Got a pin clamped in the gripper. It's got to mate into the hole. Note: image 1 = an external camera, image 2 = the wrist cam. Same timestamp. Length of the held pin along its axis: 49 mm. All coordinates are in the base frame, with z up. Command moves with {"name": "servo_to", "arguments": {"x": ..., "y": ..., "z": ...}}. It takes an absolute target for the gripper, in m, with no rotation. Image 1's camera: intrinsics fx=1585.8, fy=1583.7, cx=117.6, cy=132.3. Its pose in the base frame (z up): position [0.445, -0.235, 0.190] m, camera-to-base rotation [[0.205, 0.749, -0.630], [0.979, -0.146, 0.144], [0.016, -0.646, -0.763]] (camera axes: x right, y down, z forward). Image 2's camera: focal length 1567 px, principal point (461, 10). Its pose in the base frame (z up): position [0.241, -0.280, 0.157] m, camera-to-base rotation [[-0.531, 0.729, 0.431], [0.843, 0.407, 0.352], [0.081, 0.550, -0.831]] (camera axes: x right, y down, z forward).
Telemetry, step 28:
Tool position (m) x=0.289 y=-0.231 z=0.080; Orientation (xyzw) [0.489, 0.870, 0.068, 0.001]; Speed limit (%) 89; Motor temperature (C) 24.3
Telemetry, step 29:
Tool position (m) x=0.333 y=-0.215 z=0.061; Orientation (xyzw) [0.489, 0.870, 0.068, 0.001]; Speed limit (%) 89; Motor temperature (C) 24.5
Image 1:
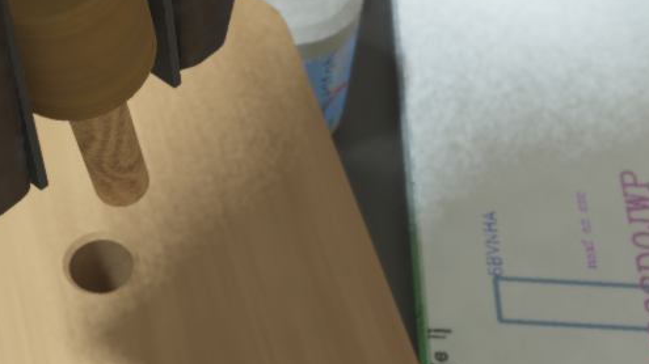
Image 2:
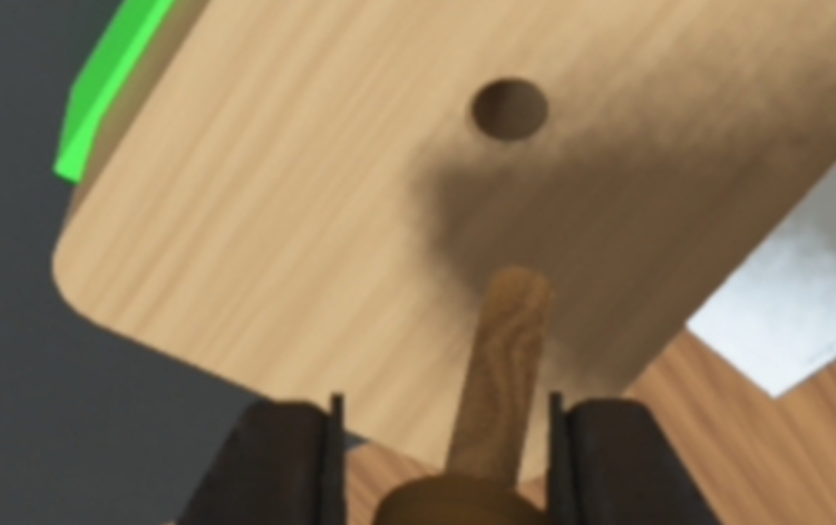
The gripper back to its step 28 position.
{"name": "servo_to", "arguments": {"x": 0.289, "y": -0.231, "z": 0.080}}
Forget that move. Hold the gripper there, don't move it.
{"name": "servo_to", "arguments": {"x": 0.333, "y": -0.215, "z": 0.061}}
